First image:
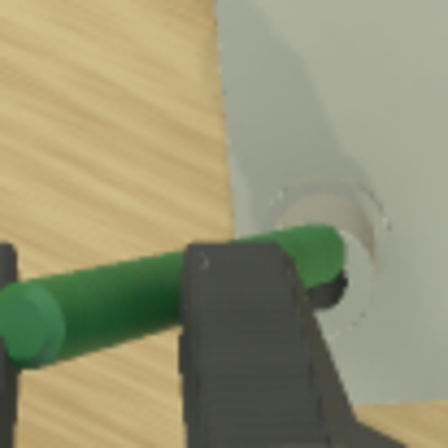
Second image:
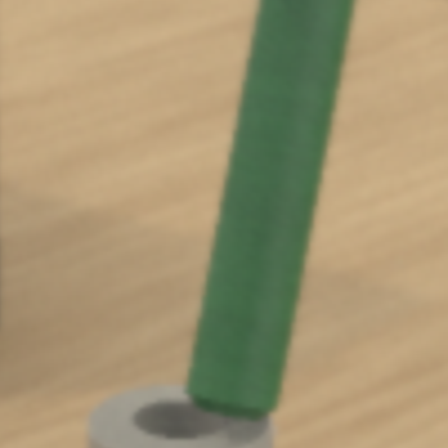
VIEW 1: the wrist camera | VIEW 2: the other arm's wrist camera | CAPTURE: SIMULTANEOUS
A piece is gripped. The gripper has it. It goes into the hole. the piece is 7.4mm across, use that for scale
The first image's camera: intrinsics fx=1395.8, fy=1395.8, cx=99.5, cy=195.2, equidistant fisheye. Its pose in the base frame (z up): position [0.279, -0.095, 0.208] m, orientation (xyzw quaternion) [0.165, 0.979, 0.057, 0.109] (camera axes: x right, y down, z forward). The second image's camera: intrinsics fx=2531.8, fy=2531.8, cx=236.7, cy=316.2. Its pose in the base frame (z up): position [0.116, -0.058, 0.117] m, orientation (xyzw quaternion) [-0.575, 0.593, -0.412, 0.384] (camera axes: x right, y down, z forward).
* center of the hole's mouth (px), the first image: (316,282)
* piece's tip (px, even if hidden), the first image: (321,252)
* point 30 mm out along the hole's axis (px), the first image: (304,342)
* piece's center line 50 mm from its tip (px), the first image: (124,301)
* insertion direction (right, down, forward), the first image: [0.19, -0.15, 0.97]
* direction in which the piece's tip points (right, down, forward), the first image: [0.50, -0.06, 0.86]
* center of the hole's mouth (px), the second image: (180,419)
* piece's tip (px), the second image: (228,413)
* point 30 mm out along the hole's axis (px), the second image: (184,47)
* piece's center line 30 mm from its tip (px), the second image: (301,30)
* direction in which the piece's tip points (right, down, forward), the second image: [-0.19, 0.98, 0.07]
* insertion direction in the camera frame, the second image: [-0.02, 0.93, 0.37]
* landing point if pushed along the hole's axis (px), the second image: (228,429)
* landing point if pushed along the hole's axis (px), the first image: (322,250)
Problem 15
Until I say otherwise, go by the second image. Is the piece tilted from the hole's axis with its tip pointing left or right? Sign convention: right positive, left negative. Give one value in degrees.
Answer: -10
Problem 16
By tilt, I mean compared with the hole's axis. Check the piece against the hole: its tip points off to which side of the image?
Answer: Left
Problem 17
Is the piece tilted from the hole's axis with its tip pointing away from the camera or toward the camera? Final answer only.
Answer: toward
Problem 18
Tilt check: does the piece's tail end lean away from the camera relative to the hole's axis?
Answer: yes
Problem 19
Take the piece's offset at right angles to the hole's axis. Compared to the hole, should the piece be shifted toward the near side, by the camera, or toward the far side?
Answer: Toward the far side, 1.8 mm.
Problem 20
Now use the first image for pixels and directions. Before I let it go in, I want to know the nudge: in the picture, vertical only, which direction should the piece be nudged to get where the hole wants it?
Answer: Down
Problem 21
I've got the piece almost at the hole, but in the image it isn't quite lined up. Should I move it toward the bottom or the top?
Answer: bottom
